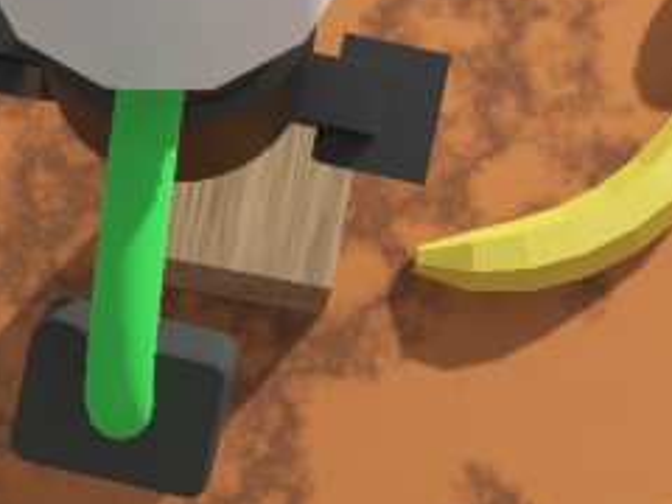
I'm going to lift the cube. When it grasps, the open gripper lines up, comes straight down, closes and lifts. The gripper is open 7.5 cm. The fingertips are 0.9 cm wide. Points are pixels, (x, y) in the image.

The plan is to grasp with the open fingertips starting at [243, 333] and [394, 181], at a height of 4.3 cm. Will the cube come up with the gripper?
No.
